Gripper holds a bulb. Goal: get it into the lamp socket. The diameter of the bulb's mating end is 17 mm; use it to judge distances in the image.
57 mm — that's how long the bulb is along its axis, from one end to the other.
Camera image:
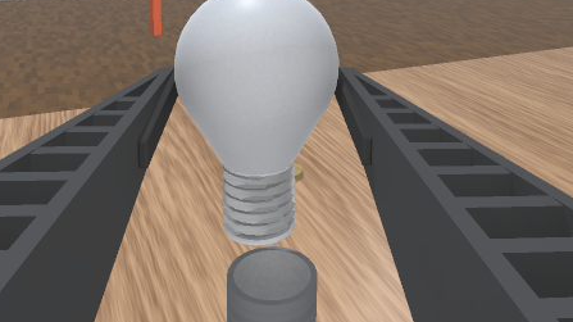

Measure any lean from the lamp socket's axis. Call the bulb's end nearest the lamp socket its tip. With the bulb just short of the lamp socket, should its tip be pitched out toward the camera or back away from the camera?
Back away from the camera
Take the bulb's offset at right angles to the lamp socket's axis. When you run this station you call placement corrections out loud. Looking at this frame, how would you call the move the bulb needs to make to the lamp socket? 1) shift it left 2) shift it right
2
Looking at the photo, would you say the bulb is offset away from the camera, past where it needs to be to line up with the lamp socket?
Yes
